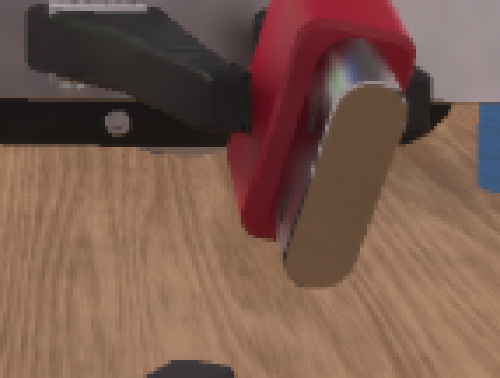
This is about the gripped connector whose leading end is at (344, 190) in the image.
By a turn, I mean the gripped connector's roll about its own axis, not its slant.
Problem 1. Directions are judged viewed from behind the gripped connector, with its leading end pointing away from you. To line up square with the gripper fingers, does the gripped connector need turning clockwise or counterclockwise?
clockwise
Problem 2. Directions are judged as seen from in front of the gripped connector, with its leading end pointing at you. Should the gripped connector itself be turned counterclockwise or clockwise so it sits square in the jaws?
counterclockwise
